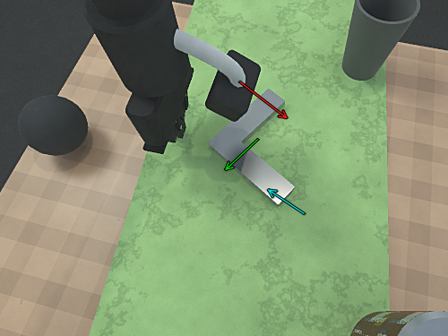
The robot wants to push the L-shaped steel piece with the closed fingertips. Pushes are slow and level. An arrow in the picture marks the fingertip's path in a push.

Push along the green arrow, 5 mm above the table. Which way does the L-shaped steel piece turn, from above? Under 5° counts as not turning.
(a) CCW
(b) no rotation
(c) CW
b
